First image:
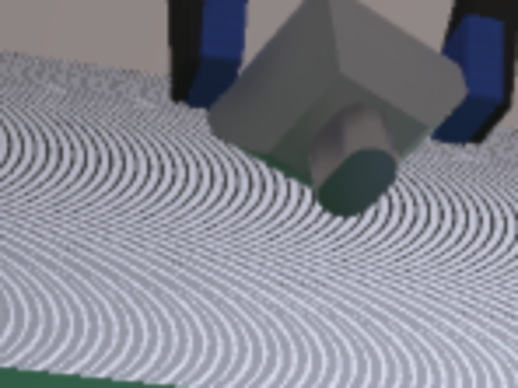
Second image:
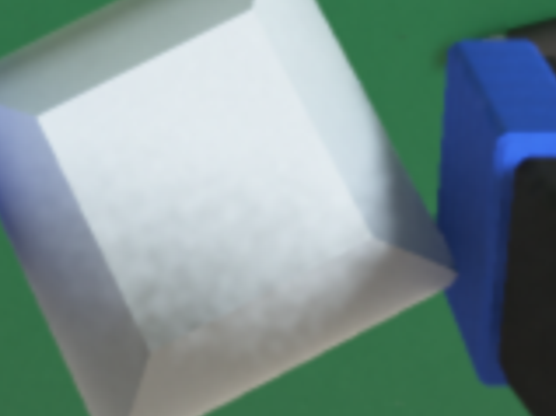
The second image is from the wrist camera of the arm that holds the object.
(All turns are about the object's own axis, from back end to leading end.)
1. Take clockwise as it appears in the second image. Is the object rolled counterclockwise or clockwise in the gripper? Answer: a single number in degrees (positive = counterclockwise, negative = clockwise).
26
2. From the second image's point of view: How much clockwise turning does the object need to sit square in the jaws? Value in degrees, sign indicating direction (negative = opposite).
26
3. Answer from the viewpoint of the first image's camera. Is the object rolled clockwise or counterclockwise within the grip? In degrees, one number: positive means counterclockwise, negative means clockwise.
-26
